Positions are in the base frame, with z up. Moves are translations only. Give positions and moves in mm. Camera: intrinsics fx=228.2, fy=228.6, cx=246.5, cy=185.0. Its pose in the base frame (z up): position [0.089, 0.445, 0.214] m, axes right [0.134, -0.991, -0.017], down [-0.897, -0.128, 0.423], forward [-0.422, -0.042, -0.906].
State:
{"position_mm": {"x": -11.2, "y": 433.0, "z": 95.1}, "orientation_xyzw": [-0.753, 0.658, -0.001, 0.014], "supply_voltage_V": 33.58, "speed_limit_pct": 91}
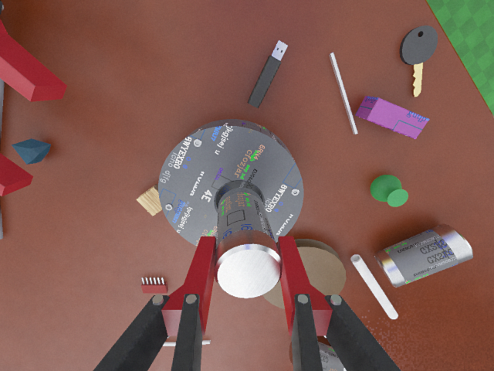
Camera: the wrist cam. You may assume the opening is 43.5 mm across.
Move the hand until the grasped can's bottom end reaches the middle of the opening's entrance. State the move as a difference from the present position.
{"x": -1.1, "y": 1.3, "z": -8.2}
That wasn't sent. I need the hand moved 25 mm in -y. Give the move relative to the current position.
{"x": 0.0, "y": -25.0, "z": 0.0}
